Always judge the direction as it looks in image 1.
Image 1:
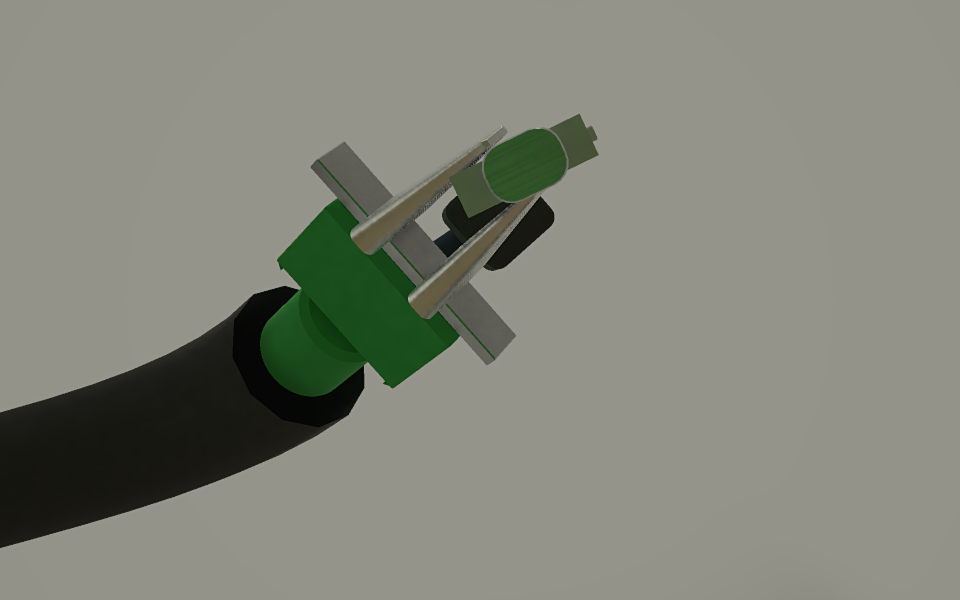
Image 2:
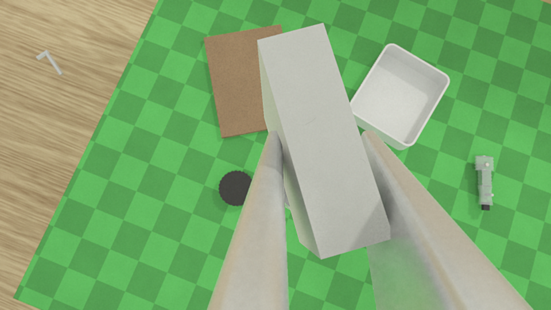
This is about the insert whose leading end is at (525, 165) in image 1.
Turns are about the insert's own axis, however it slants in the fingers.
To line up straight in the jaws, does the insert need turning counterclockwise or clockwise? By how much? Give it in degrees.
16° counterclockwise
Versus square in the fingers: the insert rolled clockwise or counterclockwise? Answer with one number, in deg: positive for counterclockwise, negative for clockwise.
-16
